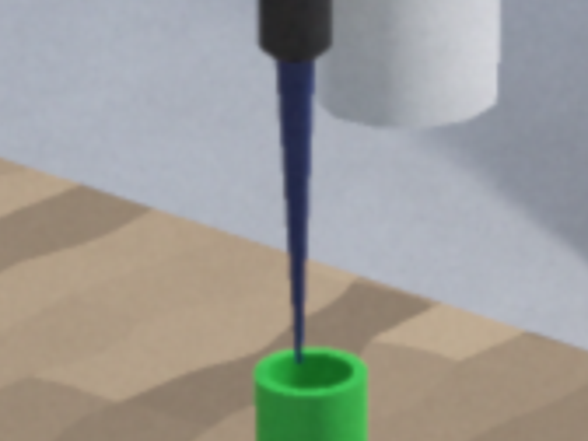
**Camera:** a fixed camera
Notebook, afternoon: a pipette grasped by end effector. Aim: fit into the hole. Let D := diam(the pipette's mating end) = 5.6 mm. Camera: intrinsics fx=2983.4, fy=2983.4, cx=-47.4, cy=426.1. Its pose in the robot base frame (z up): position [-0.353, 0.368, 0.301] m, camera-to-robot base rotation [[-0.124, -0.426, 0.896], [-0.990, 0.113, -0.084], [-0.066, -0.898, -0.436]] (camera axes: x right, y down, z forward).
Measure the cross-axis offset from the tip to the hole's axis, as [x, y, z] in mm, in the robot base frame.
[-1.4, -1.3, 0.0]

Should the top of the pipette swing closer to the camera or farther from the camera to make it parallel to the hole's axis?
Farther

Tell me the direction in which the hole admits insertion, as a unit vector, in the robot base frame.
[0.00, 0.00, -1.00]

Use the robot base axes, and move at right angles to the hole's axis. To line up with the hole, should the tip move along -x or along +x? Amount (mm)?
1.4 mm -x

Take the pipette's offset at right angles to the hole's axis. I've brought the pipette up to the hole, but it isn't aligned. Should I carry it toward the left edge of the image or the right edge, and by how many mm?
The right edge, 1.6 mm

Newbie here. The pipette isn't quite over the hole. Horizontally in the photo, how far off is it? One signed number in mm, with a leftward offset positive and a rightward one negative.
+1.6 mm

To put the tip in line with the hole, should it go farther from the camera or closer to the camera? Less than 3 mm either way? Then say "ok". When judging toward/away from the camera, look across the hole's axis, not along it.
ok
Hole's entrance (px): [310, 371]
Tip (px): [298, 361]
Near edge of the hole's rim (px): [310, 389]
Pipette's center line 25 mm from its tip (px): [297, 208]
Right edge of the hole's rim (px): [354, 370]
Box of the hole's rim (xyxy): [266, 353, 354, 389]
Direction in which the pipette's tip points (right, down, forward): [0.07, 0.85, 0.52]
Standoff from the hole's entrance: 1.1 mm
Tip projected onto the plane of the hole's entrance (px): [299, 368]
